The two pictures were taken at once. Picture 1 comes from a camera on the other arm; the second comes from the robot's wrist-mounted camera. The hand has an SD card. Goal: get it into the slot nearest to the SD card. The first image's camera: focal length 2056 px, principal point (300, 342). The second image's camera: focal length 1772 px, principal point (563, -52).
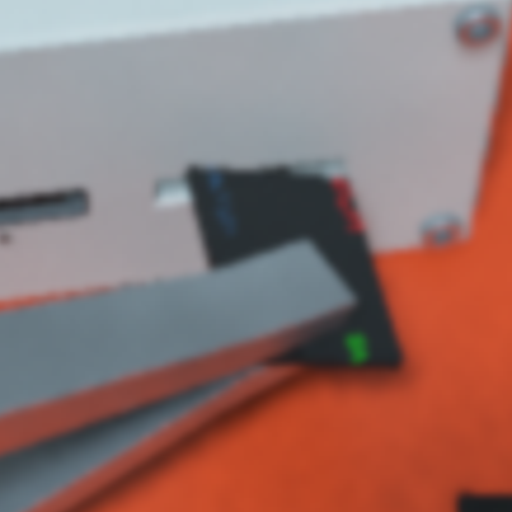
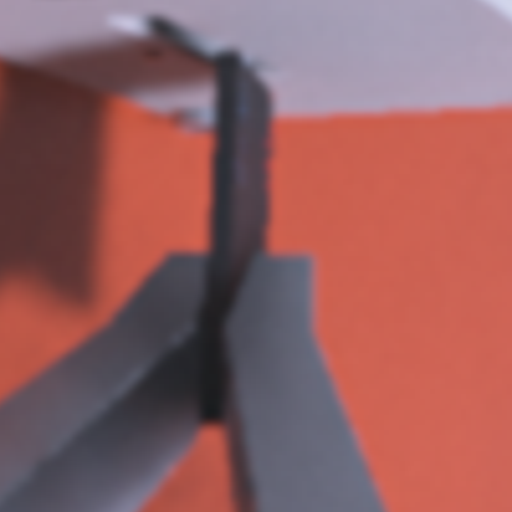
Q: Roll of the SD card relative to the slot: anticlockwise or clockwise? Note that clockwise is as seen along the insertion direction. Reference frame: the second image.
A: Clockwise

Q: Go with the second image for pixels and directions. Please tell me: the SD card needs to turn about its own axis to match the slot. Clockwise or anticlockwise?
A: Anticlockwise
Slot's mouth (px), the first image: (252, 181)
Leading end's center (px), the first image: (267, 174)
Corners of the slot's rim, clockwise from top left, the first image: (159, 183), (344, 160), (342, 179), (159, 202)
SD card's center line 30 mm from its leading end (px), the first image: (317, 351)
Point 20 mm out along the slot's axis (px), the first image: (279, 296)
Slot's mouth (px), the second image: (206, 50)
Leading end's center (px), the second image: (247, 73)
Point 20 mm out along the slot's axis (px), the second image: (192, 264)
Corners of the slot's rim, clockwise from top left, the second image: (114, 20), (157, 17), (287, 76), (249, 78)
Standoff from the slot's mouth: 2.0 mm
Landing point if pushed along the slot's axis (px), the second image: (248, 52)
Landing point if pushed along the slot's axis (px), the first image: (264, 163)

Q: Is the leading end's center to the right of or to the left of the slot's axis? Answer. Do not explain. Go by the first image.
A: Right

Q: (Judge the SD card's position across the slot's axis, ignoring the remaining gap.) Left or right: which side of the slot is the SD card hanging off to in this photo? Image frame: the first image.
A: right
